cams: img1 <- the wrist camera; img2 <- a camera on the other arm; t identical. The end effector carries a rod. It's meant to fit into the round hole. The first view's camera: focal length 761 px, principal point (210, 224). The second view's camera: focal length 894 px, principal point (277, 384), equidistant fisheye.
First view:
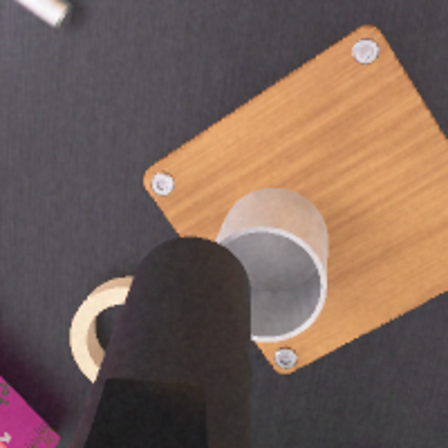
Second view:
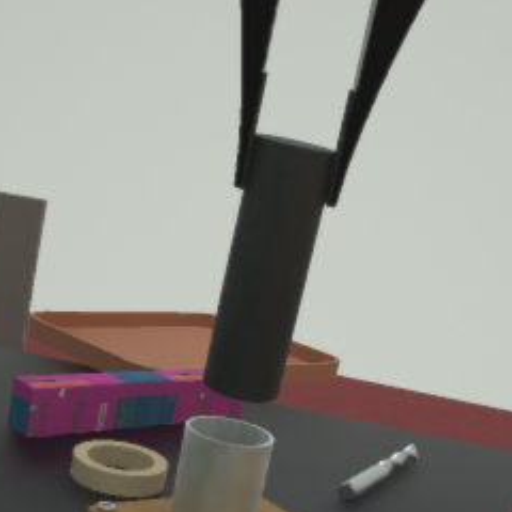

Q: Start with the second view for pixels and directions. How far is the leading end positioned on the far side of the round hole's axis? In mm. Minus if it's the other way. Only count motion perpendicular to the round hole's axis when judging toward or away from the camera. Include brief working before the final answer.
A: The second view: leading end at (240, 386), round hole at (230, 431)
The first view: leading end at (191, 292), round hole at (263, 285)
Let g be the gap along the axis, d the offset away from the second view's camera, and s the offset to the right in the second view
s ≈ 0.6 mm
In the second view it looks 15.9 mm out along the axis: 0.96 g + 0.29 d = 15.9
In the first view it looks -15.6 mm across the axis (right is positive): -1.0 d - 0.08 s = -15.6
Solving: g = 11.9 mm, d = 15.6 mm
Answer: 15.6

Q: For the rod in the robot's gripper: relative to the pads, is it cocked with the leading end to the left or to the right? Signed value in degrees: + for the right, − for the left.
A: -1

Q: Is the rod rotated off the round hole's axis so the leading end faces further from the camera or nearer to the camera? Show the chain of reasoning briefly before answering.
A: If it were straight, the rod would be seen about 76° from end-on
It's seen about 70° from end-on
Its rear end leans 76 - 70 = 6° nearer to the camera, so its leading end points further from the camera
Answer: Further

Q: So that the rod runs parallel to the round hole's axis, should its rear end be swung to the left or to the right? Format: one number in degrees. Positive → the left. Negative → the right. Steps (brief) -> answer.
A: Leading end at (240, 386)
50 mm back along its center line: (272, 248)
If it were straight, that would be at (269, 245)
The difference has a component of 3.0 px to the right
At about 2.98 px/mm, that's 3.0 / 2.98 = 1.0 mm
Its rear end leans asin(1.0 / 50) = 1° that way, so its leading end points to the left
Answer: 1

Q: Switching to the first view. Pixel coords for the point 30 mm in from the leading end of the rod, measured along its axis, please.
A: (180, 355)

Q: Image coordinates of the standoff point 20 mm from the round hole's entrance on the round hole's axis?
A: (255, 321)

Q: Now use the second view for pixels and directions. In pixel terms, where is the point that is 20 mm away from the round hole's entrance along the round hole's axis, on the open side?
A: (241, 373)

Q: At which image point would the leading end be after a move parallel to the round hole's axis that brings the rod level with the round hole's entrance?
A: (234, 418)

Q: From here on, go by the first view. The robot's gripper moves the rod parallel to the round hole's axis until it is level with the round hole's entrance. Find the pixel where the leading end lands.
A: (200, 273)
